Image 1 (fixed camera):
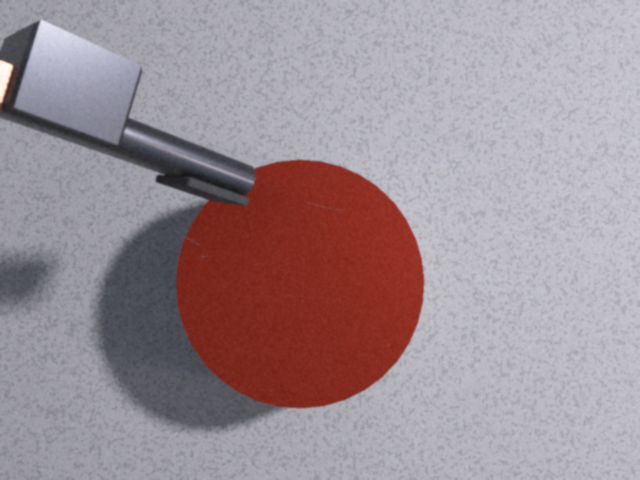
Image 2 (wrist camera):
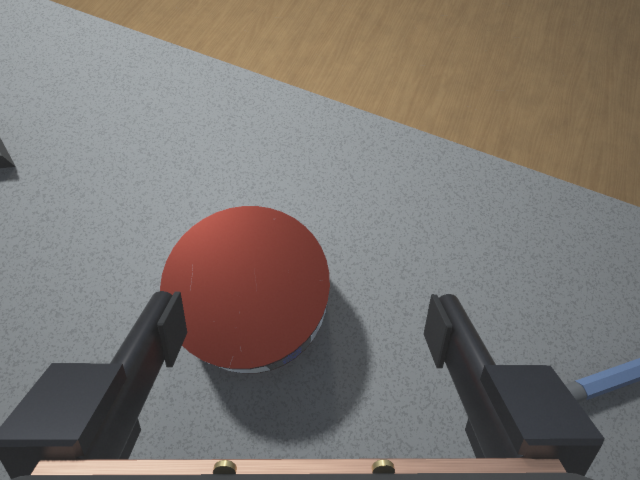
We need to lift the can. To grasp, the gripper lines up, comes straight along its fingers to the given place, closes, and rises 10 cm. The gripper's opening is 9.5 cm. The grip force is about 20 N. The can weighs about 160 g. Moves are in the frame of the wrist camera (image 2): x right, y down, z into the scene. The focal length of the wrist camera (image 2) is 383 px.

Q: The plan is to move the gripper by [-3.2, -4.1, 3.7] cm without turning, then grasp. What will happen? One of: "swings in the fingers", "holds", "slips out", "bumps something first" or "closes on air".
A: closes on air
